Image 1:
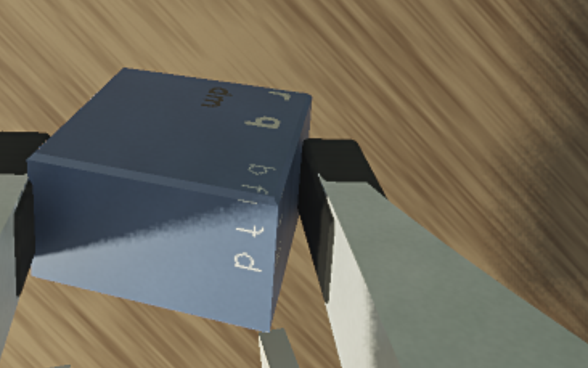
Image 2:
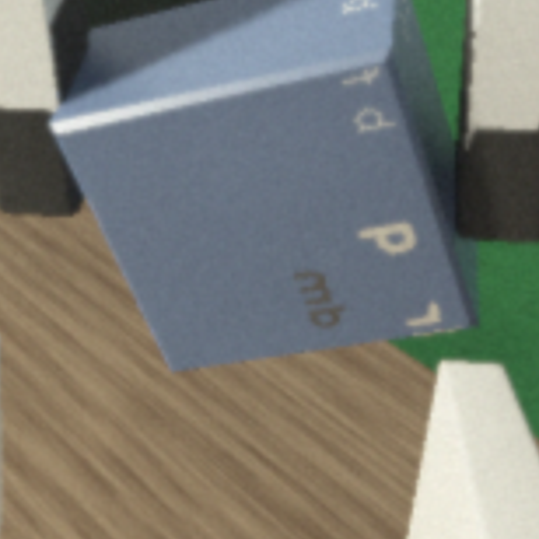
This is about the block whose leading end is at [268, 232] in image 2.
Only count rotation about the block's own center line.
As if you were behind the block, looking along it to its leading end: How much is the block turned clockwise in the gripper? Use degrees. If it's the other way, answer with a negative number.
+17

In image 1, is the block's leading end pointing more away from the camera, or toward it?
away

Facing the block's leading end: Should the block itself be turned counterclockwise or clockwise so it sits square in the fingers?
clockwise

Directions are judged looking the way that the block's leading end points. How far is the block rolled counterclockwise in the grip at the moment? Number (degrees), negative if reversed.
-17
